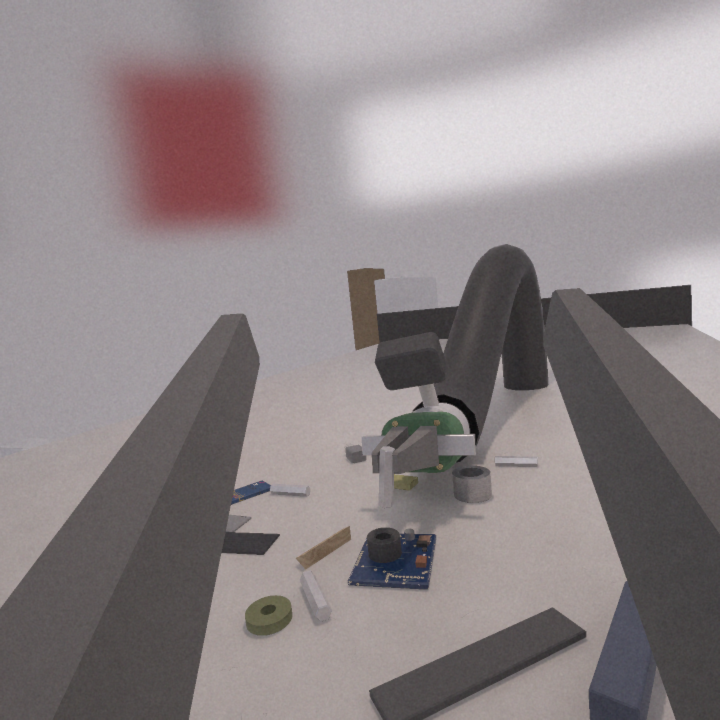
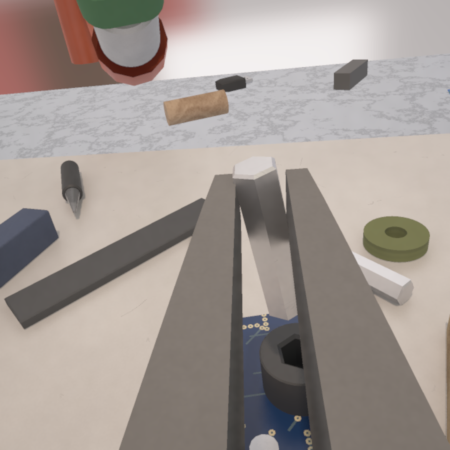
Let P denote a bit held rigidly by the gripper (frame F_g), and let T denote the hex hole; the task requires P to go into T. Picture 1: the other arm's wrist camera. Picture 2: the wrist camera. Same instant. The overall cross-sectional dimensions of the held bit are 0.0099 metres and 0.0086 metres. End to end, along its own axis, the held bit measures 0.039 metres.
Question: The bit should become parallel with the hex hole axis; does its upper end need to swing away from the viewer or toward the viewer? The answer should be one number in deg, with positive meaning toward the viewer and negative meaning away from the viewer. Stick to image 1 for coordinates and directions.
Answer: -1
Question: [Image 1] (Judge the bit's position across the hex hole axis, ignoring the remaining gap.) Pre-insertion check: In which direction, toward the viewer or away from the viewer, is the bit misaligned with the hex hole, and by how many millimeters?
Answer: Away from the viewer, 2.0 mm
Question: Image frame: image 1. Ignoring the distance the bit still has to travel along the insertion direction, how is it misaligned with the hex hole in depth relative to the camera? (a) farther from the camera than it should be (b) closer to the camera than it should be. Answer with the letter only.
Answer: a
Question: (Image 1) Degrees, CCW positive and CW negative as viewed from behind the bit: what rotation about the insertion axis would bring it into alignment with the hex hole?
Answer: 7°
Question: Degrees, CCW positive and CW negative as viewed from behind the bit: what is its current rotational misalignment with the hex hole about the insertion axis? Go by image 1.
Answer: -7°
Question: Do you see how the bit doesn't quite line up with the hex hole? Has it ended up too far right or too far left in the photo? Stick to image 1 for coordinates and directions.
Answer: It's ended up too far right.
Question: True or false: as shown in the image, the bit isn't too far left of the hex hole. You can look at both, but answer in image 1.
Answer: True
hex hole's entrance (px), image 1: [383, 535]
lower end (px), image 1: [385, 505]
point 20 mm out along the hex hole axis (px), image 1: [380, 506]
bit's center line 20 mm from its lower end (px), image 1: [386, 476]
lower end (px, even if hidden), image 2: [286, 307]
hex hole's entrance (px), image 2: [299, 350]
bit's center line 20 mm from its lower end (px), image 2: [271, 241]
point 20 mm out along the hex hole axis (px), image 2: [296, 294]
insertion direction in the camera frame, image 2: [0.12, 0.84, 0.52]
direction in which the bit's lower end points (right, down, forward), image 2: [0.24, 0.82, 0.52]
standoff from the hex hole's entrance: 19.1 mm
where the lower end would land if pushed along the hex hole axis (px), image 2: [290, 360]
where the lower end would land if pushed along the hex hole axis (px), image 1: [388, 533]
